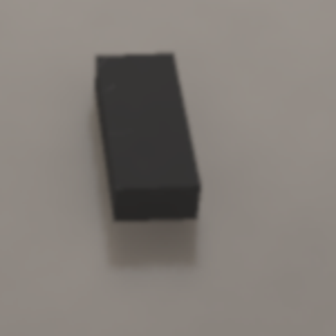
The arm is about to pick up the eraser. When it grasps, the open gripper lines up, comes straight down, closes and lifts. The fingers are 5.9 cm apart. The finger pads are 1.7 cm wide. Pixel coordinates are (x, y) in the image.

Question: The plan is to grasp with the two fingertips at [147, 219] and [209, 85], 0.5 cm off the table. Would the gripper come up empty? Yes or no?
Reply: Yes
